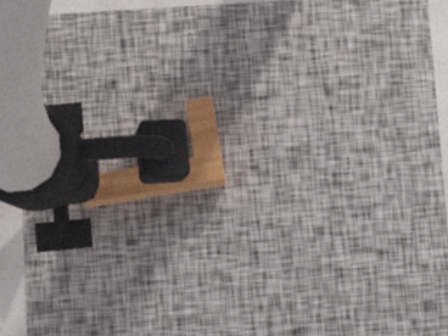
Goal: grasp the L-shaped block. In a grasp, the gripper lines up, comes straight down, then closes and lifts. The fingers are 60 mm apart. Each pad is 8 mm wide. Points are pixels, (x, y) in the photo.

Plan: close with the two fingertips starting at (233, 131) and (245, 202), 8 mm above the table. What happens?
The fingers miss it, and close on air.
